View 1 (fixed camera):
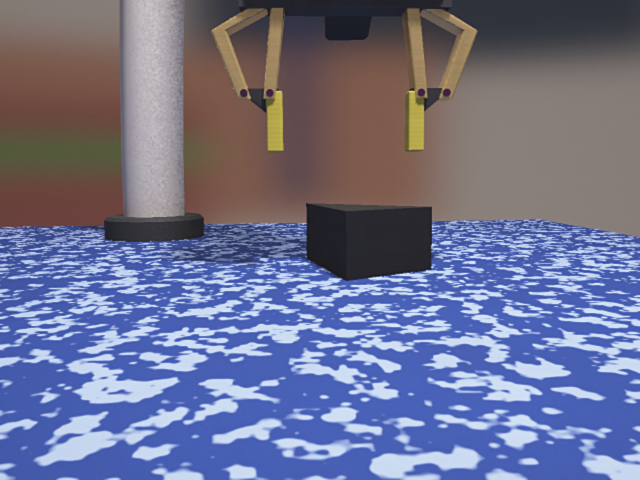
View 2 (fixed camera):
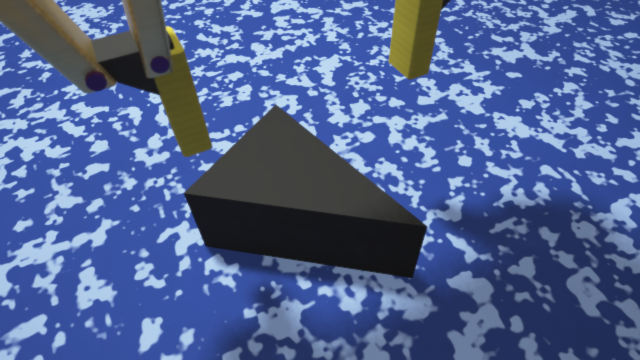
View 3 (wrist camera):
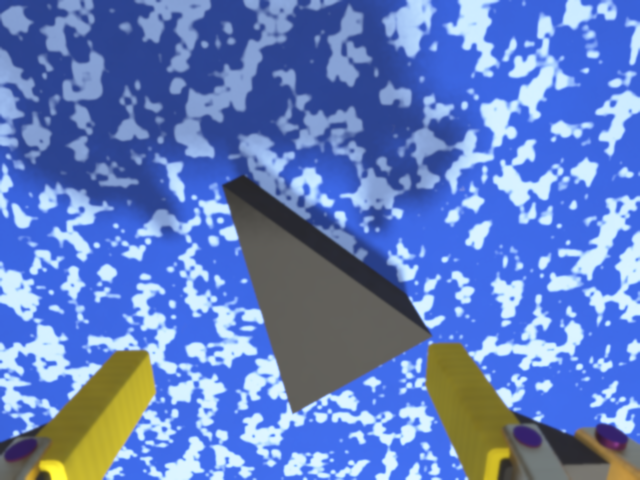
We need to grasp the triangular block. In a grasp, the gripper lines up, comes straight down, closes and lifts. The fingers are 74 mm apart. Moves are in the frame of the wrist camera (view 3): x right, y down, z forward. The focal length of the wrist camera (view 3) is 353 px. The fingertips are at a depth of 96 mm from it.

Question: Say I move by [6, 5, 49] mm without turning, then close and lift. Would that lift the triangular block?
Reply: No
